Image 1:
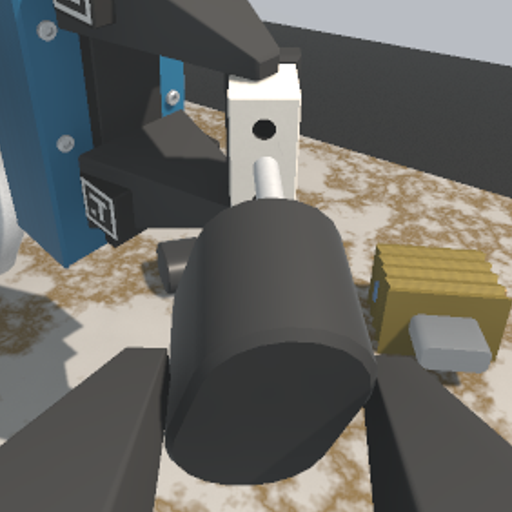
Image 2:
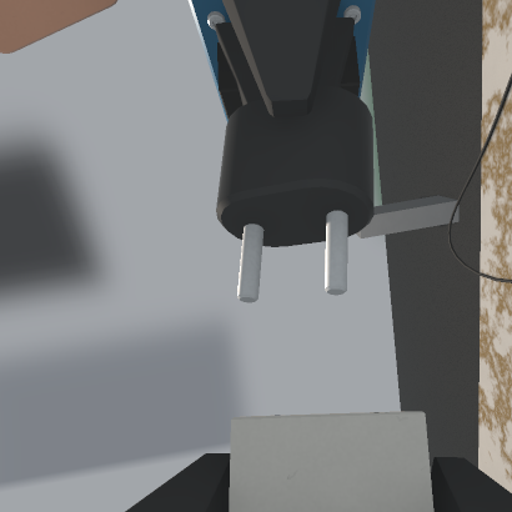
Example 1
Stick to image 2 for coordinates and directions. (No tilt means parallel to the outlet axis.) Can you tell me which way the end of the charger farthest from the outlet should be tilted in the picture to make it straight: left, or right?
Left
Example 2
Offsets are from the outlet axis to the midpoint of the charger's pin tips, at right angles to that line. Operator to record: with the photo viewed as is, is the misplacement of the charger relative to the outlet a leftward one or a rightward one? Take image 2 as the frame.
Leftward
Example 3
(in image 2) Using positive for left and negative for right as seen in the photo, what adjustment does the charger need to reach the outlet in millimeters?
-6.8 mm
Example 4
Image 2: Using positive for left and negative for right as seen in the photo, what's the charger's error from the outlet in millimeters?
+6.8 mm
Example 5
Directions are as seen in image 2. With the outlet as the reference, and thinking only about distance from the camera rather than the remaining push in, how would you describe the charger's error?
Closer to the camera than the target
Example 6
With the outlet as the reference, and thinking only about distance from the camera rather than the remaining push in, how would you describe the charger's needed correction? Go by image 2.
Further from the camera
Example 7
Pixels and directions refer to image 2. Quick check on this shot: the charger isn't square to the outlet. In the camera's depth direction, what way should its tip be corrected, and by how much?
Away from the camera, 3.4°
